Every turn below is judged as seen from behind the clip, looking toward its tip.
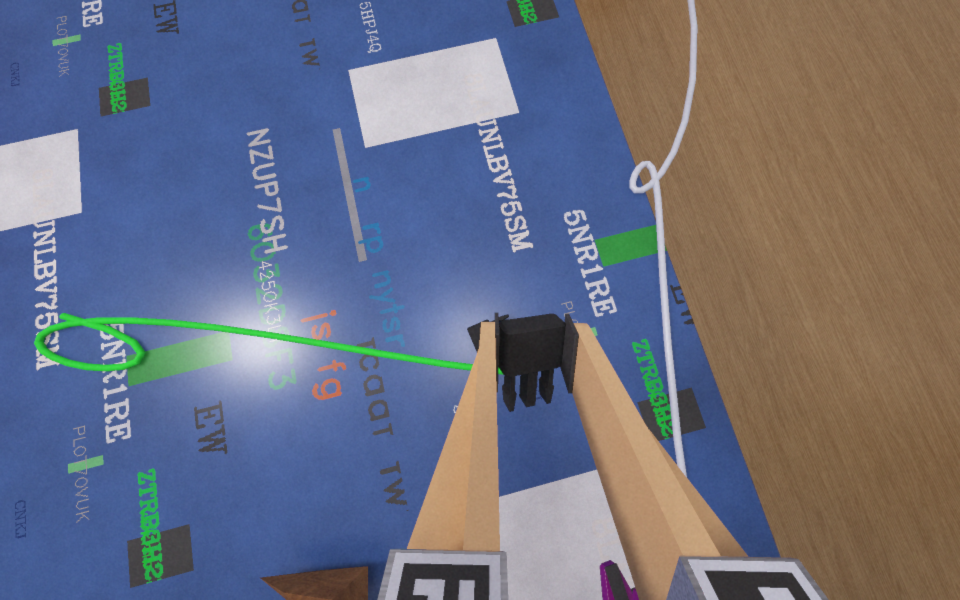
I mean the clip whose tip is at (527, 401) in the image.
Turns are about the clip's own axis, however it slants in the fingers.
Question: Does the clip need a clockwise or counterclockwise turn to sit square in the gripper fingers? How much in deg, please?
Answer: Clockwise, 19°

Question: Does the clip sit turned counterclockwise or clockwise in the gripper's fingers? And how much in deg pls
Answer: Counterclockwise, 19°
